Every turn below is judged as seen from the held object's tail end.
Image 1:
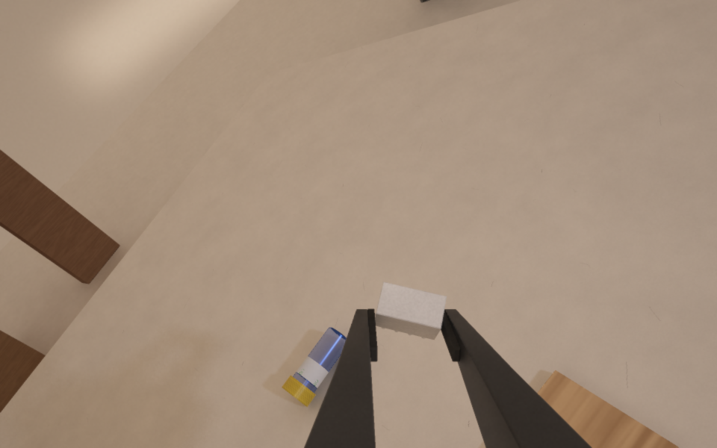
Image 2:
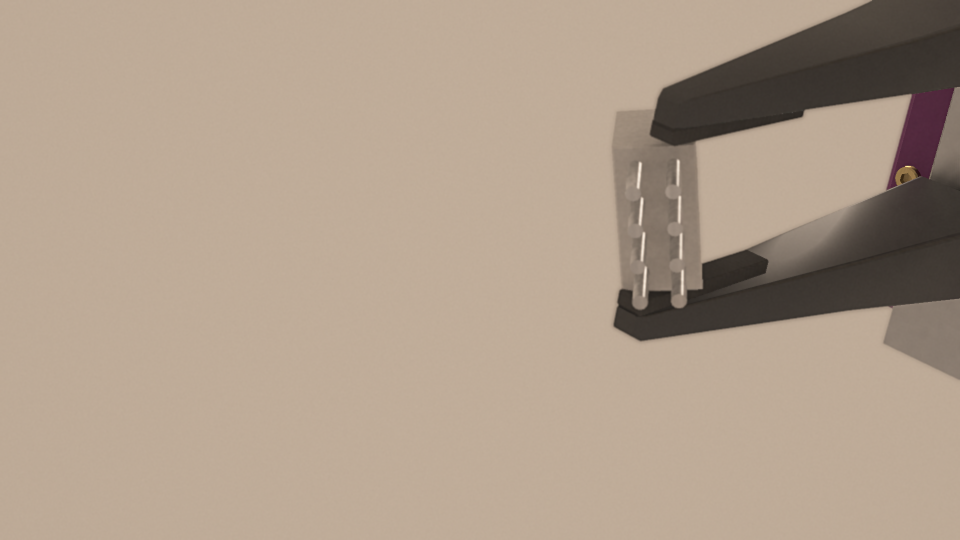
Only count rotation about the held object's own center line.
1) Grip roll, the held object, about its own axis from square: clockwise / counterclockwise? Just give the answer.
clockwise
